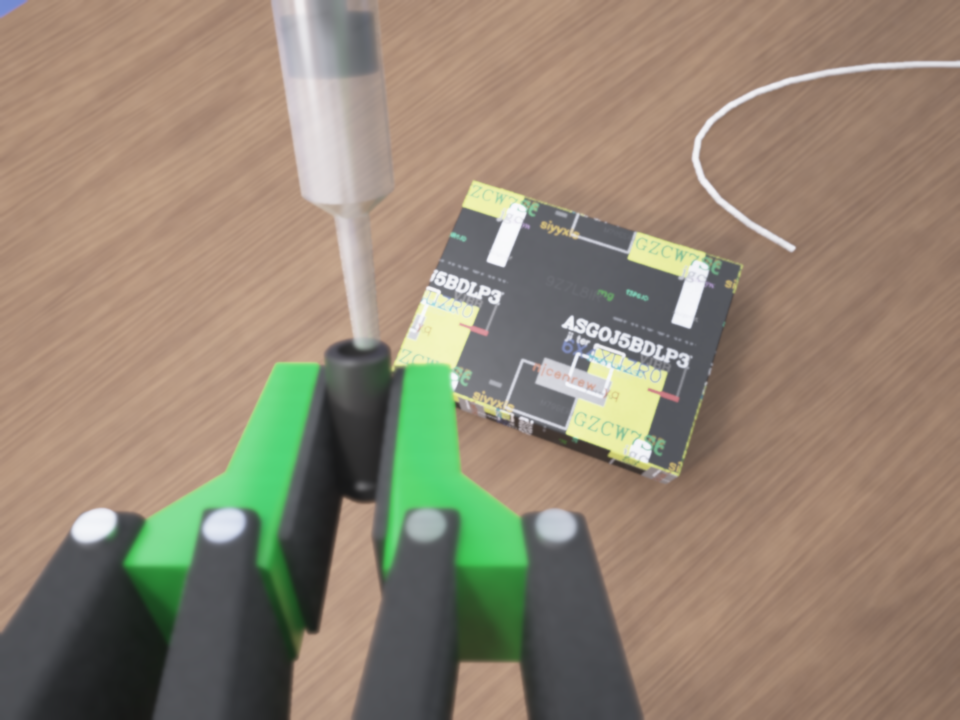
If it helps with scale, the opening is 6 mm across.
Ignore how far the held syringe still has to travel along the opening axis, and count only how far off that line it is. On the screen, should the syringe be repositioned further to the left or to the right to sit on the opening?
It should be repositioned further to the left.
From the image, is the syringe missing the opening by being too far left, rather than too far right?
No
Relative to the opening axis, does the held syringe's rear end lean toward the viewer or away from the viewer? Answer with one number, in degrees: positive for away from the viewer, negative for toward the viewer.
-5
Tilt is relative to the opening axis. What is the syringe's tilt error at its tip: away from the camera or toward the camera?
The tip is off by 5° away from the camera.
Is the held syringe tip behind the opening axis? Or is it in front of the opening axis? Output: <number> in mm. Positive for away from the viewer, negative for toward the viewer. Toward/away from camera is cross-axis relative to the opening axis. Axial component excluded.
-3.7
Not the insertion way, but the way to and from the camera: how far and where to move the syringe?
3.7 mm farther from the camera
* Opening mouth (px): (357, 349)
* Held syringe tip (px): (367, 342)
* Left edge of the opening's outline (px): (336, 350)
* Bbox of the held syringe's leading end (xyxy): [355, 336, 380, 348]
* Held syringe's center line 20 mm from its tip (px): (350, 202)
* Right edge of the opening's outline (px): (377, 347)
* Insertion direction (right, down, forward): [0.00, 0.91, 0.41]
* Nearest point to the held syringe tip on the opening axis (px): (356, 333)
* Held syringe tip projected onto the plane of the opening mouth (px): (368, 358)
